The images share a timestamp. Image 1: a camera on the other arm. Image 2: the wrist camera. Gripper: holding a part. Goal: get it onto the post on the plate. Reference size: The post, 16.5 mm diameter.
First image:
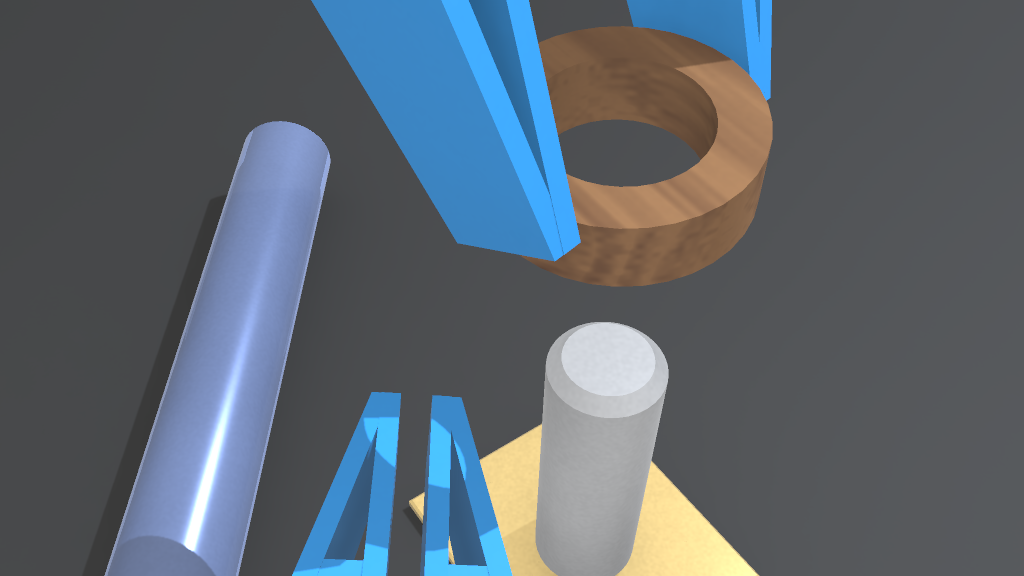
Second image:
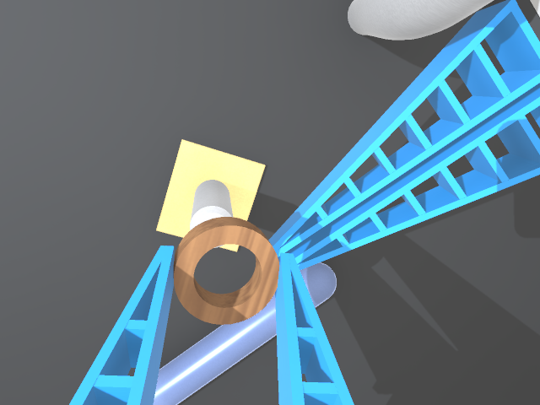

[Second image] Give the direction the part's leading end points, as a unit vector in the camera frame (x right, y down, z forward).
[-0.22, -0.25, 0.94]

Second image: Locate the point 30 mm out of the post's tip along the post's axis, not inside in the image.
(212, 260)

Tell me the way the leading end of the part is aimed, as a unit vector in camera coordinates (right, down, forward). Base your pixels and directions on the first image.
[0.04, 0.62, 0.78]

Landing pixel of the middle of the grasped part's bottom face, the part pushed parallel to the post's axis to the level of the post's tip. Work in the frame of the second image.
(221, 228)

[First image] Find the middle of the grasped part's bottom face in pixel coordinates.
(617, 179)

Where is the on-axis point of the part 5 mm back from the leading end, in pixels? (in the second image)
(226, 271)

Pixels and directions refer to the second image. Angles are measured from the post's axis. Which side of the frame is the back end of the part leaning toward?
Right

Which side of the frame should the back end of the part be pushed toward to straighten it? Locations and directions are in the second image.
Left

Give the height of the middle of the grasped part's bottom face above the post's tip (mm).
33.6

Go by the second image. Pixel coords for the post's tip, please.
(212, 229)

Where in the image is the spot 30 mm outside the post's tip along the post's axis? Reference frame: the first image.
(631, 187)

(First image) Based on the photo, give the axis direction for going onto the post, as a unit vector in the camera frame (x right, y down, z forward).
[-0.01, 0.68, 0.73]

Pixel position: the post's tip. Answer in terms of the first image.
(608, 358)

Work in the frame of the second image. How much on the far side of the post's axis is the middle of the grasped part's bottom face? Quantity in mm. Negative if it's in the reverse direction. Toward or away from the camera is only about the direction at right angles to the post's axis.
-0.1

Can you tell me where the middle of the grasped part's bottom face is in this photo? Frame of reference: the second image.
(224, 264)

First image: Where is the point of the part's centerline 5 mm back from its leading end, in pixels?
(619, 145)

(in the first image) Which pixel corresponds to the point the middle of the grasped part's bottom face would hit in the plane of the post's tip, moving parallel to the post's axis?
(594, 375)
